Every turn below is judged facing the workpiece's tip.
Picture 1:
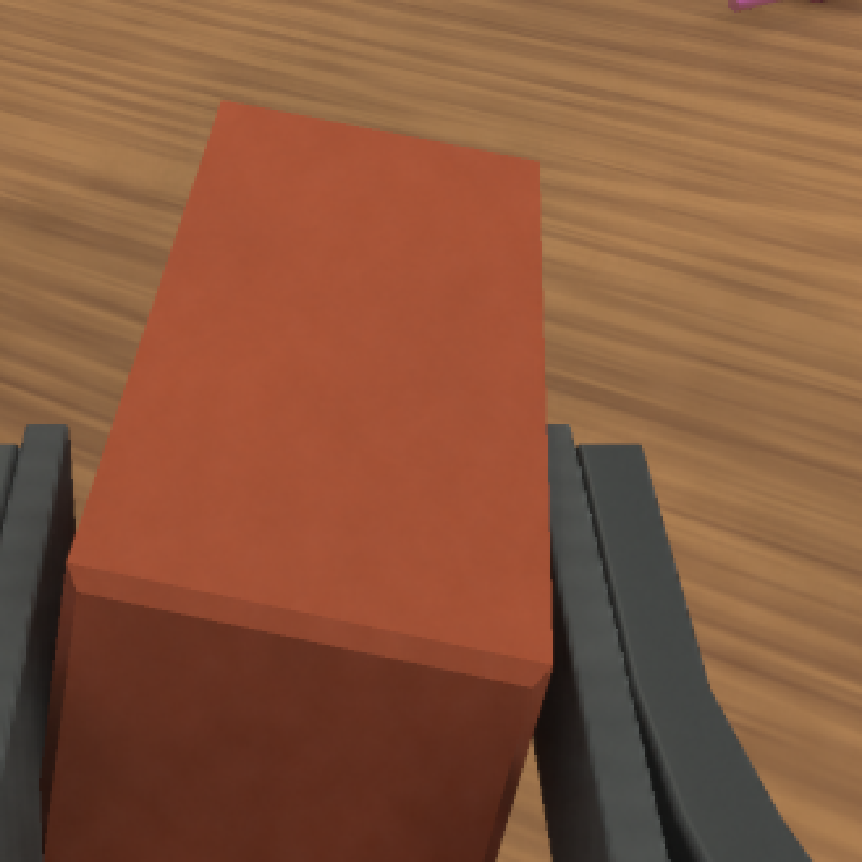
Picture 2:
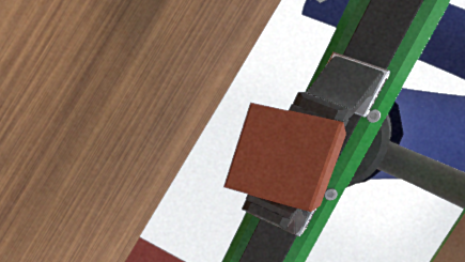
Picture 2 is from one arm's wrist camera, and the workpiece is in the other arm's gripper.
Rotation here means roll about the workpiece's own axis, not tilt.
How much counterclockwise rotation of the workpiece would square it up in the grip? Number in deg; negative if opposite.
-8.5

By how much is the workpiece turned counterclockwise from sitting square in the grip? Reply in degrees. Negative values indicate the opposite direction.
+8.5
